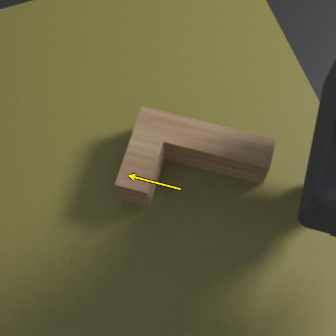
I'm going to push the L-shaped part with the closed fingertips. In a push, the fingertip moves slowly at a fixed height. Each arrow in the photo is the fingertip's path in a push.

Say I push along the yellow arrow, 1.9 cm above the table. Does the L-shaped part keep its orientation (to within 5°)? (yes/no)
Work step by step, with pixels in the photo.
The push goes from (180, 189) to (129, 175).
In the photo, it goes mostly left.
The center of mass is at (185, 152).
The push's line passes below the center of mass.
Pushing left, below the center of mass, turns it clockwise.
Answer: no
